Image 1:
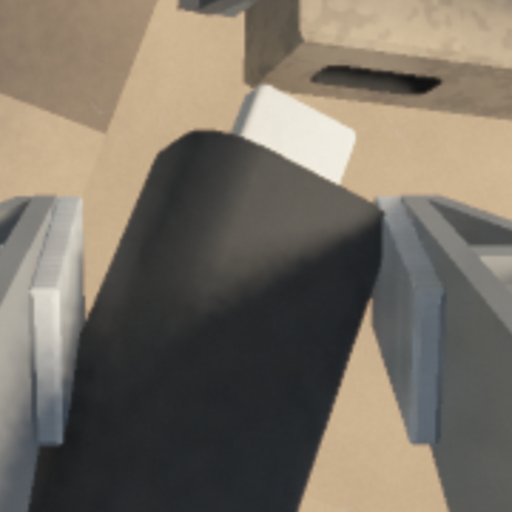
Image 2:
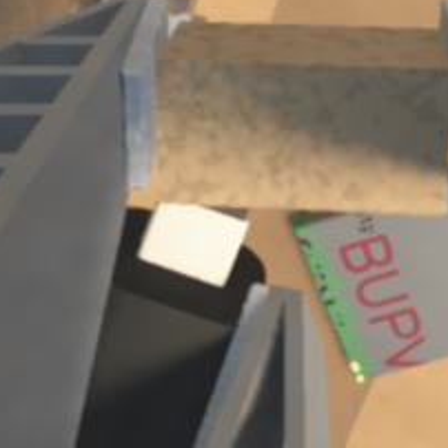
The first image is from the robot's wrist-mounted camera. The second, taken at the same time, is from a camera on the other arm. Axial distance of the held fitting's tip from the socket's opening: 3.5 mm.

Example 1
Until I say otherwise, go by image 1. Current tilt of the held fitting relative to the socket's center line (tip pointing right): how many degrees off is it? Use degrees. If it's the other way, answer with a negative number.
+19

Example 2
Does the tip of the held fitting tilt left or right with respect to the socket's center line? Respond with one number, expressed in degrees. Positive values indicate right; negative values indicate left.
+19

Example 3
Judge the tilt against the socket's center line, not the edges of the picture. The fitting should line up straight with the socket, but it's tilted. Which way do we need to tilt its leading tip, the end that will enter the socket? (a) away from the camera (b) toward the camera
b

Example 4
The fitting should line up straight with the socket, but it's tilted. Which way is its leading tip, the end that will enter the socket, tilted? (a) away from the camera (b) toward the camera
a

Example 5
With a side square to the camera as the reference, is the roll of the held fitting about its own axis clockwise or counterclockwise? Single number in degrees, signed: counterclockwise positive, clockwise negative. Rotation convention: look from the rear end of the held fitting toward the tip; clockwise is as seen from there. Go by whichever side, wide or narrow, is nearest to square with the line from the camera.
-18

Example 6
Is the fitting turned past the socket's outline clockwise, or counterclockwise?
clockwise

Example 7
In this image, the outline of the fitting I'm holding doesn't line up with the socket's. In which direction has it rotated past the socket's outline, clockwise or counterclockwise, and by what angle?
Clockwise, 4°.

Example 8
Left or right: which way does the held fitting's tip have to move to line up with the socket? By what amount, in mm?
6.9 mm right

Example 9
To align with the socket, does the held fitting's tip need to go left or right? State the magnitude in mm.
6.9 mm right

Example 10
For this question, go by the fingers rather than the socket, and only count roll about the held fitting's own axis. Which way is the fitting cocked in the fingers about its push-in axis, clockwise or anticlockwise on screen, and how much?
clockwise, 22°

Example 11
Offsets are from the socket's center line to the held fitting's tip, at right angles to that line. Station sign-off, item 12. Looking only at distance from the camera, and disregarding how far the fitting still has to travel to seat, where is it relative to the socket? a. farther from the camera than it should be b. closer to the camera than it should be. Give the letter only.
b

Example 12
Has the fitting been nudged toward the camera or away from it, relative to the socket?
Toward it
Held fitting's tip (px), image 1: [301, 113]
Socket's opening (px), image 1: [376, 80]
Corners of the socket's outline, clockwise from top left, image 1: [305, 82], [327, 63], [448, 79], [421, 97]
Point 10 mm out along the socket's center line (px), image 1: [378, 185]
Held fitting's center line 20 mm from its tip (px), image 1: [225, 312]
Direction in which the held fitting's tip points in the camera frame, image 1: [0.36, -0.85, 0.38]
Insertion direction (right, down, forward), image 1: [0.03, -0.94, 0.33]
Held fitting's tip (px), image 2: [206, 200]
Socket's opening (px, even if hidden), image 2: [265, 179]
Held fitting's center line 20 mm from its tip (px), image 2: [149, 345]
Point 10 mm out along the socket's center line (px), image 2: [265, 262]
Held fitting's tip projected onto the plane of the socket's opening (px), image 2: [206, 171]
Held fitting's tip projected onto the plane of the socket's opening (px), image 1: [301, 77]

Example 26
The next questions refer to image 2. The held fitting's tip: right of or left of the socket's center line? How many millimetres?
6.6 mm left
